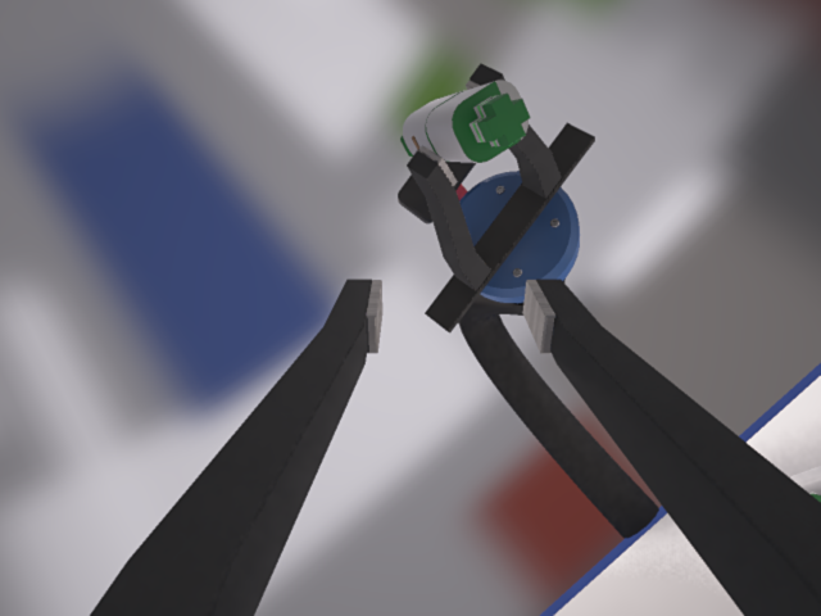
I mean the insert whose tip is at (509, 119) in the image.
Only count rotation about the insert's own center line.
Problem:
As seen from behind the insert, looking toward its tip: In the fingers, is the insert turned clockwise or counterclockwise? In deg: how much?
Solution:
Counterclockwise, 22 degrees
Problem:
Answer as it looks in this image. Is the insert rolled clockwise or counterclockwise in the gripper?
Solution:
Clockwise
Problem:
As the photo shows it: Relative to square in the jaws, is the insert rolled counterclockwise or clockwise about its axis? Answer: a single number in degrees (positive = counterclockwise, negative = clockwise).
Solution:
-22
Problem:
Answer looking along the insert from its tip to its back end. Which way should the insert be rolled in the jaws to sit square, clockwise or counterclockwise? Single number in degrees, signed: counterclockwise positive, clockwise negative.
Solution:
+22
